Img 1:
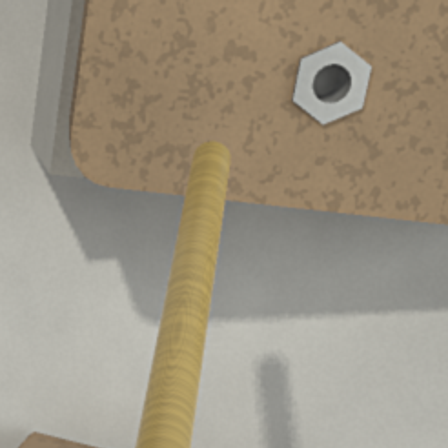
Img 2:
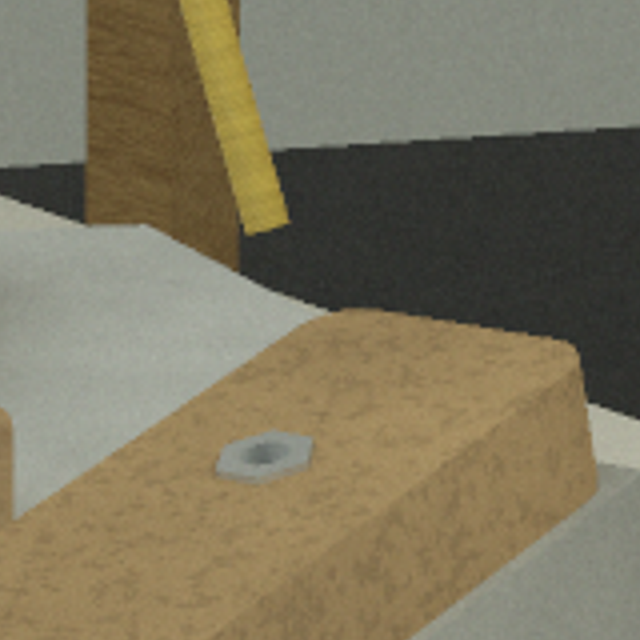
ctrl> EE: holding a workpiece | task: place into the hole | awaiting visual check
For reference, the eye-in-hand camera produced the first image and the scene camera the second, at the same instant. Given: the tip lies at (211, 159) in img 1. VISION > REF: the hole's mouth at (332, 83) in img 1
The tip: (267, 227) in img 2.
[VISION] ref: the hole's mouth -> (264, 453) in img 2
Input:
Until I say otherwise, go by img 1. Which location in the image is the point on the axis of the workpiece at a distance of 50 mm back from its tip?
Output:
(185, 314)

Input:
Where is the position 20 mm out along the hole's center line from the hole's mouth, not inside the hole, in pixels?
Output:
(359, 98)

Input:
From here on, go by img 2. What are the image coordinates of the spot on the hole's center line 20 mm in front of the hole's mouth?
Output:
(237, 314)

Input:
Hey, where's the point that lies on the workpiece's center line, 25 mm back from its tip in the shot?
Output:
(215, 42)

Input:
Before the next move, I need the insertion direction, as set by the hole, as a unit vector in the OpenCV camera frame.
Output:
[0.13, 0.84, 0.52]

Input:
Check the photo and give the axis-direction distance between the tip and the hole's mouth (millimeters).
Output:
21.3 mm

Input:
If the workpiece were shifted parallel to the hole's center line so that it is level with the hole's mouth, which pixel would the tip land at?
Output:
(294, 372)

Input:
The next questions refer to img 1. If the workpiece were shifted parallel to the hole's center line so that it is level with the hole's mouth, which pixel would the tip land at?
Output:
(196, 137)

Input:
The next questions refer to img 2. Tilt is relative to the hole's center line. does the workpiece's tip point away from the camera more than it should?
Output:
no

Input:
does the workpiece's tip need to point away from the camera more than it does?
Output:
yes

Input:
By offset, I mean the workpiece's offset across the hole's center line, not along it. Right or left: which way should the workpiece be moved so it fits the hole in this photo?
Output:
left

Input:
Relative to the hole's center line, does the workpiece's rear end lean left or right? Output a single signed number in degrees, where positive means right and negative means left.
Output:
-5

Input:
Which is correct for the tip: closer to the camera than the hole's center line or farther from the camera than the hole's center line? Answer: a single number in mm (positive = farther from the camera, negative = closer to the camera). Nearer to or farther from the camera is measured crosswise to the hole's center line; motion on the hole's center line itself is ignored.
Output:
23.8

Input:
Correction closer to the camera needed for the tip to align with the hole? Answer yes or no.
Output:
yes

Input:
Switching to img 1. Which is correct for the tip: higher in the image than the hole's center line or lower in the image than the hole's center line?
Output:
lower

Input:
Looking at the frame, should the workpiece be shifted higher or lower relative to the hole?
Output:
Higher
